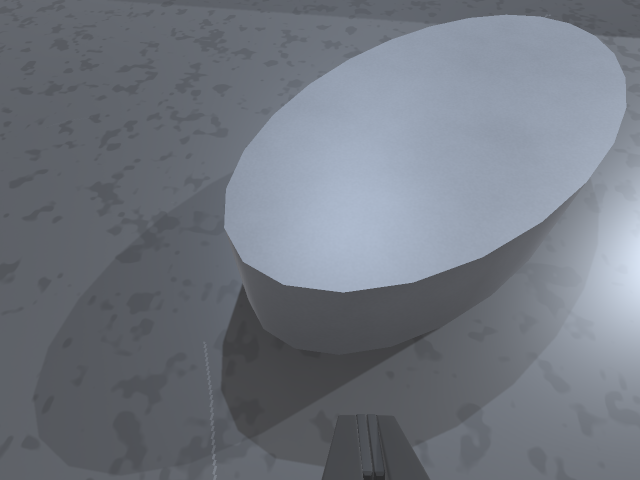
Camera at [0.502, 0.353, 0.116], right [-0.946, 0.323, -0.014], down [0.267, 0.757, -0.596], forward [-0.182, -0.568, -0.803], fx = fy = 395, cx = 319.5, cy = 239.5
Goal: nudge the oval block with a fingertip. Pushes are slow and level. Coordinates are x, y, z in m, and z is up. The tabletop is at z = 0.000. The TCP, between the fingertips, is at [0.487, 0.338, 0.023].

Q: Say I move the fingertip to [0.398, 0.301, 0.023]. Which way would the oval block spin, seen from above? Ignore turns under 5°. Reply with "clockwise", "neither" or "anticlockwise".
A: neither
